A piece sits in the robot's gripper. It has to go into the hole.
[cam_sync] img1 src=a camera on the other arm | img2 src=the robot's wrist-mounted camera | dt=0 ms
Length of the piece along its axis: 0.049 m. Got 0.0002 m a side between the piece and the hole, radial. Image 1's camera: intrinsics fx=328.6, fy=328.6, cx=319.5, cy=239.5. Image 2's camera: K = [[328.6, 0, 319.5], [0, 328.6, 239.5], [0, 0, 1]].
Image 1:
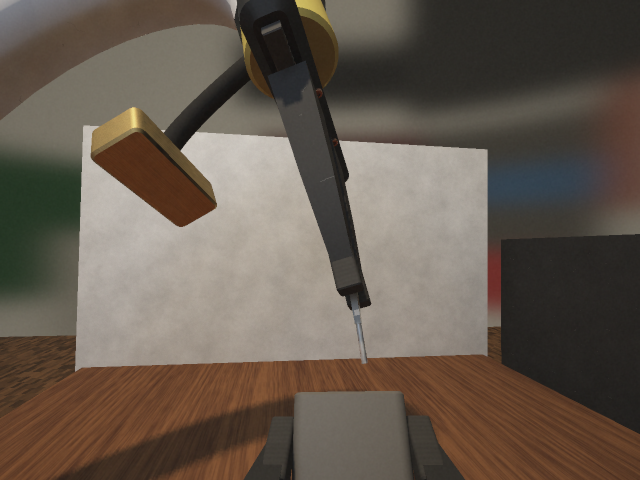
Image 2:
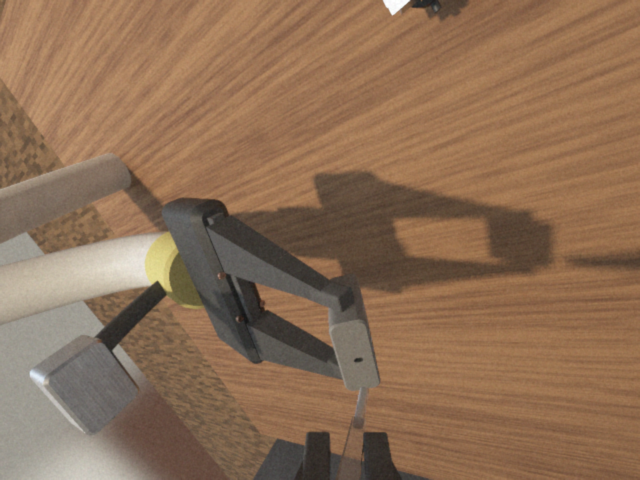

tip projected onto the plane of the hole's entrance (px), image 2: (361, 369)
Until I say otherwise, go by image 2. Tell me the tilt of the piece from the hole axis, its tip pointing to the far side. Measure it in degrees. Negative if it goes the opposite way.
+5
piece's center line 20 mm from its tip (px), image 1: (356, 308)
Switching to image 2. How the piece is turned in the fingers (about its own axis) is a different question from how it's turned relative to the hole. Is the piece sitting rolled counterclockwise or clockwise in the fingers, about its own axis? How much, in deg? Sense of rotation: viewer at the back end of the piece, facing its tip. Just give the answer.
counterclockwise, 2°
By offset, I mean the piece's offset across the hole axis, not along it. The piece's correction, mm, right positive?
-0.8 mm
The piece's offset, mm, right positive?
0.8 mm
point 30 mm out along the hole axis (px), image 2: (367, 425)
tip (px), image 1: (364, 363)
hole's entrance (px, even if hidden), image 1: (351, 394)
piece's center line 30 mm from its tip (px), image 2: (351, 460)
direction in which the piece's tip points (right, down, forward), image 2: [0.26, -0.33, 0.91]
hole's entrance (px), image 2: (358, 360)
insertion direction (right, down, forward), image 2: [0.01, -0.39, 0.92]
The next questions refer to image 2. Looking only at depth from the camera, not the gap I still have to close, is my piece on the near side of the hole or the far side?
It's on the far side.
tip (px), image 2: (364, 389)
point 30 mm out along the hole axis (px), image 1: (347, 311)
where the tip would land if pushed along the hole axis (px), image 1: (366, 393)
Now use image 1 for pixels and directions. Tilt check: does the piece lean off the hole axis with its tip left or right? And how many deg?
right, 6°
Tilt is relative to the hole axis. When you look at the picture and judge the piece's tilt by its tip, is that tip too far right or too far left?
The tip is too far right.
